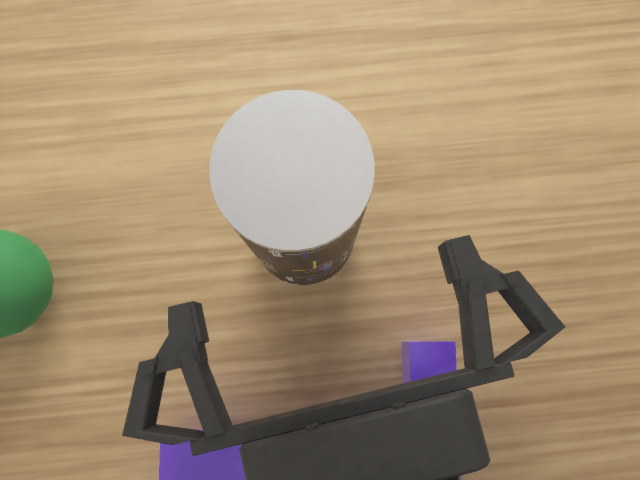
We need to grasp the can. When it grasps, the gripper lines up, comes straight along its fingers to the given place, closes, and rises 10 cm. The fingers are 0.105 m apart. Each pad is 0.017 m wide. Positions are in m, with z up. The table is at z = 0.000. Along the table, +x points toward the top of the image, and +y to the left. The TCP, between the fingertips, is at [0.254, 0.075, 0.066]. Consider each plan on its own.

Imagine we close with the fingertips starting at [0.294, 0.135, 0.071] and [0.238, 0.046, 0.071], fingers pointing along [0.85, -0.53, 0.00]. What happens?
It slips out as the fingers close.

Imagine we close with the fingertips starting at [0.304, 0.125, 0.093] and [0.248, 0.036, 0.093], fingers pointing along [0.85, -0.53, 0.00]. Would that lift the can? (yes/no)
yes

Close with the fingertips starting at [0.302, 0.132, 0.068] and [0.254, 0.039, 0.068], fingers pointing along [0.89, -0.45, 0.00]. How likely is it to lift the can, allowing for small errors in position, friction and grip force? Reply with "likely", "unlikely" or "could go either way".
likely
